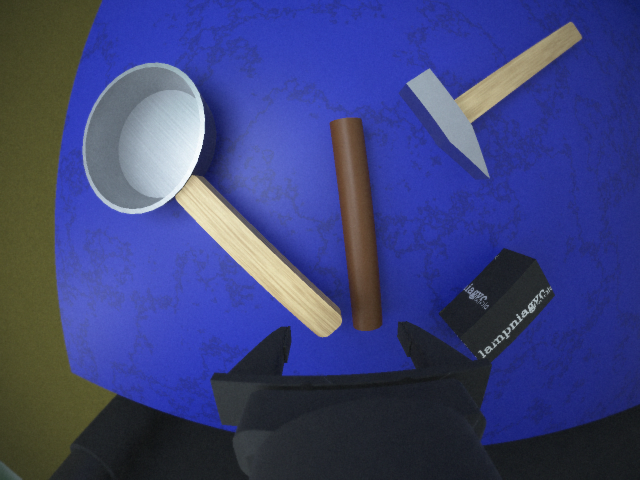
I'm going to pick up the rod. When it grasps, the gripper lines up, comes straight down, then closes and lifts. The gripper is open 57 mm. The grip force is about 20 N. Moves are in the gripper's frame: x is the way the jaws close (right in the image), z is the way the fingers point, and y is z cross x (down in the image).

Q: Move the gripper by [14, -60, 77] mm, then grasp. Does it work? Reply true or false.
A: true

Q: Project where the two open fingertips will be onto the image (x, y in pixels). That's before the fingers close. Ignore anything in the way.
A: [315, 210] and [392, 208]

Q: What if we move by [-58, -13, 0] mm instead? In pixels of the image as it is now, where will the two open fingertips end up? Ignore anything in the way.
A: [187, 309] and [287, 311]

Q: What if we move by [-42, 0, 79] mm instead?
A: [248, 288] and [320, 287]

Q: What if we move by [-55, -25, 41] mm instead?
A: [213, 270] and [298, 268]

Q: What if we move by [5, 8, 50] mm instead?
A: [306, 311] and [387, 307]

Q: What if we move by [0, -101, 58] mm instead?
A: [292, 151] and [376, 149]

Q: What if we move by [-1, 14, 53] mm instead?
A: [298, 317] and [378, 314]

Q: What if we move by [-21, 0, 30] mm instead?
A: [262, 311] and [352, 310]

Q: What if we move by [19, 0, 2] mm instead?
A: [327, 331] and [429, 324]
